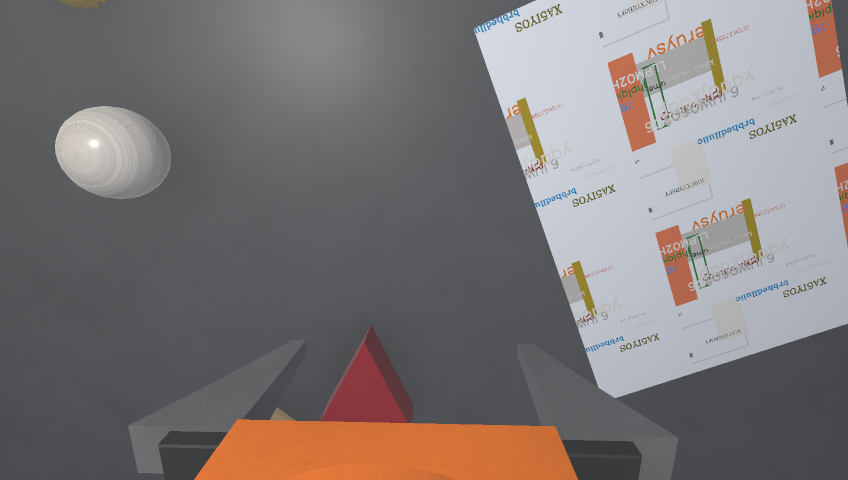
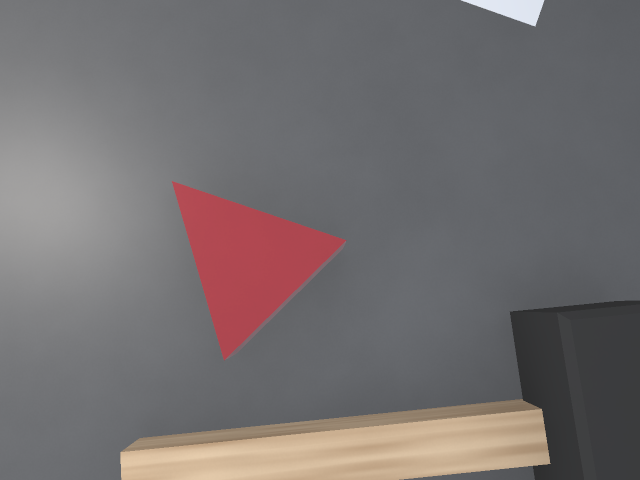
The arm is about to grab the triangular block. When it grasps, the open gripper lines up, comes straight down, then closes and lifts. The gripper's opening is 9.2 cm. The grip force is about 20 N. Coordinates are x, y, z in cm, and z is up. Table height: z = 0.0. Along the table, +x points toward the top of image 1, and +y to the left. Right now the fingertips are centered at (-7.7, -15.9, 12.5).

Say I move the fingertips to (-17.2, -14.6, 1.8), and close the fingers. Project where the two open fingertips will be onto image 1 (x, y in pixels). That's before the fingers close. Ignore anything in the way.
(343, 387) and (463, 390)

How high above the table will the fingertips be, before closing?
1.8 cm

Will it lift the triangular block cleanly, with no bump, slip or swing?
No

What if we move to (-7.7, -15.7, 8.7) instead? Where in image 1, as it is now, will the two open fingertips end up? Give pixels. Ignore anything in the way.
(325, 310) and (499, 312)

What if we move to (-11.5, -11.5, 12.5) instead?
(217, 418) and (415, 423)

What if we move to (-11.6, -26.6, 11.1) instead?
(537, 407) and (729, 411)

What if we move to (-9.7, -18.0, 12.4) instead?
(355, 385) and (561, 389)

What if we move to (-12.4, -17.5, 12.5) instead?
(346, 438) and (545, 442)

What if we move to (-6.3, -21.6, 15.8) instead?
(437, 361) and (711, 366)

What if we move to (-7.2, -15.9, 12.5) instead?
(305, 335) and (518, 338)

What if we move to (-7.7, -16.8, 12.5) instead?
(325, 346) and (537, 349)
